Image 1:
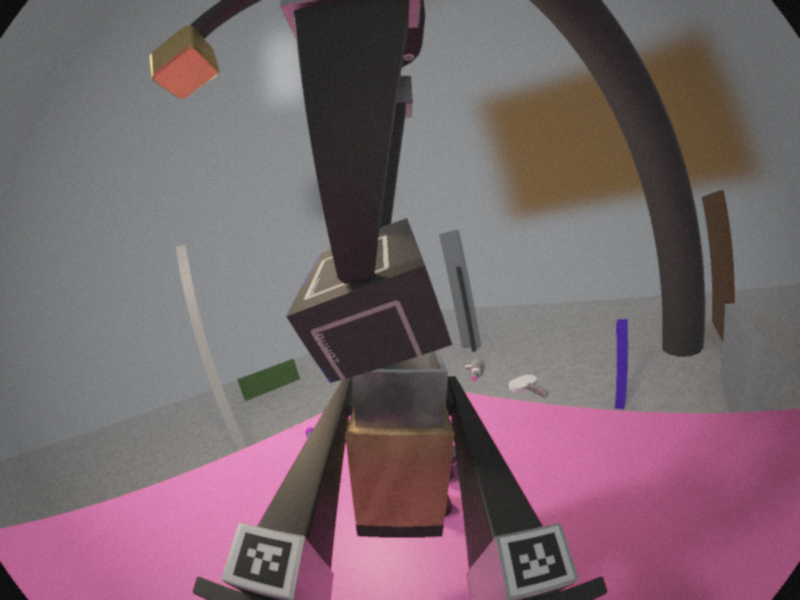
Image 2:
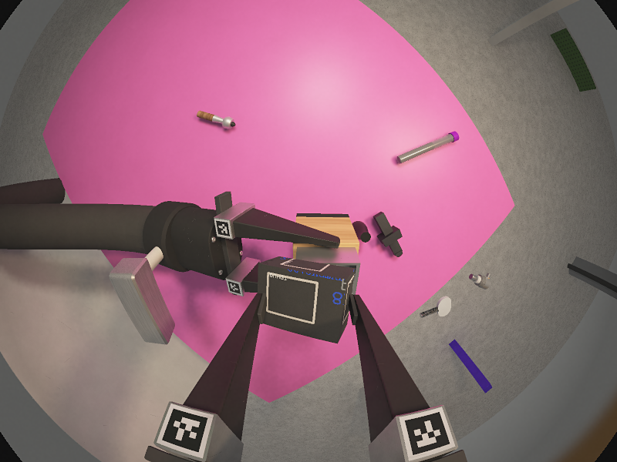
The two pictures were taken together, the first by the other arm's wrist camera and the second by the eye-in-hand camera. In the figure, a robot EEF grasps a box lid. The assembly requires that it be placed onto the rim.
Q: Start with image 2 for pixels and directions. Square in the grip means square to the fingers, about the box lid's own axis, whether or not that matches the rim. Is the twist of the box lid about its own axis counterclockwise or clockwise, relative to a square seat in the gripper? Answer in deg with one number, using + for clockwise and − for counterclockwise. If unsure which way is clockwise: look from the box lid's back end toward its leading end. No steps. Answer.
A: 4
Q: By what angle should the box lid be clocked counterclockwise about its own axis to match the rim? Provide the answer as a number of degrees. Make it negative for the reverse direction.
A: 0
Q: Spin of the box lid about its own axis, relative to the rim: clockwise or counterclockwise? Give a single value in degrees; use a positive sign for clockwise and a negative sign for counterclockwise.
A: 0
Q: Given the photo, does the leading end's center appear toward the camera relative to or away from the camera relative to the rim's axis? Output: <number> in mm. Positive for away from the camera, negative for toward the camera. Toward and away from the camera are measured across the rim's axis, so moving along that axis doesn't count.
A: -6
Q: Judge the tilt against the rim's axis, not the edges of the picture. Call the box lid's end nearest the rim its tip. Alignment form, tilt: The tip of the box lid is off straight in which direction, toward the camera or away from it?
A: The tip is off straight by 23° away from the camera.
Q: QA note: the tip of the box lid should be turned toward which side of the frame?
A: Left
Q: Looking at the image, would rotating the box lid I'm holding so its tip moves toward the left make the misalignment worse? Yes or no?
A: No
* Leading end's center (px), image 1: [386, 319]
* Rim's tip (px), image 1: [400, 351]
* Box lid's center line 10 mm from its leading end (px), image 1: [376, 296]
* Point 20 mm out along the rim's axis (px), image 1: [400, 303]
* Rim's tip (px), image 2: [327, 281]
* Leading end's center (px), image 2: [312, 290]
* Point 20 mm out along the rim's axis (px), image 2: [328, 299]
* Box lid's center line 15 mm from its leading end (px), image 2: [304, 297]
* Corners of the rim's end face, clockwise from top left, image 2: [295, 262], [360, 262], [355, 297], [296, 297]
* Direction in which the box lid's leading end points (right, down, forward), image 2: [0.35, -0.06, 0.93]
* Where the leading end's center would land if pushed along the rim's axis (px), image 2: [312, 276]
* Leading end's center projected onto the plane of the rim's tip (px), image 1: [387, 360]
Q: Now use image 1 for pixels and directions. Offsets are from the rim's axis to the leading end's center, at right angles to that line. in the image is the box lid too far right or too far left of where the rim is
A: too far left
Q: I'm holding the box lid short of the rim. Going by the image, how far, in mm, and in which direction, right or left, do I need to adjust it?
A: 5 mm, right
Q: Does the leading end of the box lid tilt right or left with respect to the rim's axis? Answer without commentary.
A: Right
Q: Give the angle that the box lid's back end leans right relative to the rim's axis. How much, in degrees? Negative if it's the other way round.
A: -21
